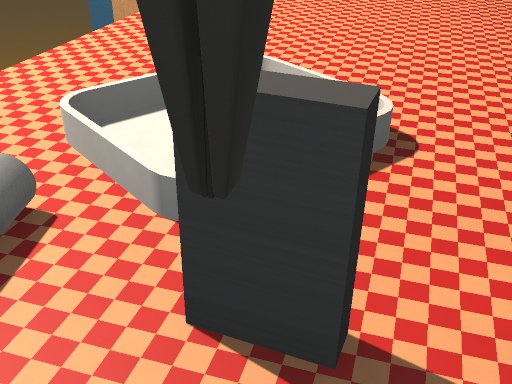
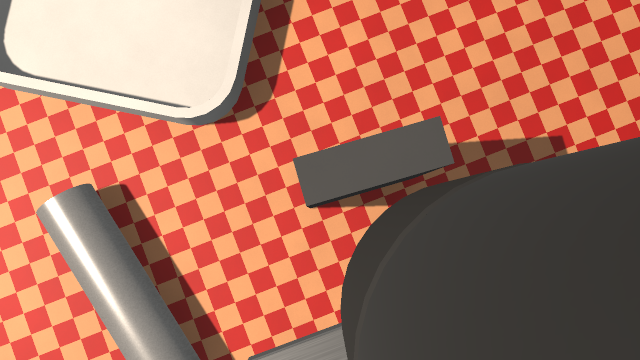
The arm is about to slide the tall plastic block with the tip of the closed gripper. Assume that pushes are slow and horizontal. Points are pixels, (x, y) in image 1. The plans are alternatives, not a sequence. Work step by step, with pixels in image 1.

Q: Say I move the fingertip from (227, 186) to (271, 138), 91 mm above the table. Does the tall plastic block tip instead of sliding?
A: Center of mass: (269, 221)
The push is 91 mm up, and the edge of the base is 11 mm past the center of mass.
Tipping takes table friction over about 0.1, and most tables have more.
Answer: Yes.

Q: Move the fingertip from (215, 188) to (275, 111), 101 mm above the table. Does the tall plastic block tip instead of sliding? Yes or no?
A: Center of mass: (269, 221)
The push is 101 mm up, and the edge of the base is 11 mm past the center of mass.
Tipping takes table friction over about 0.1, and most tables have more.
Answer: Yes
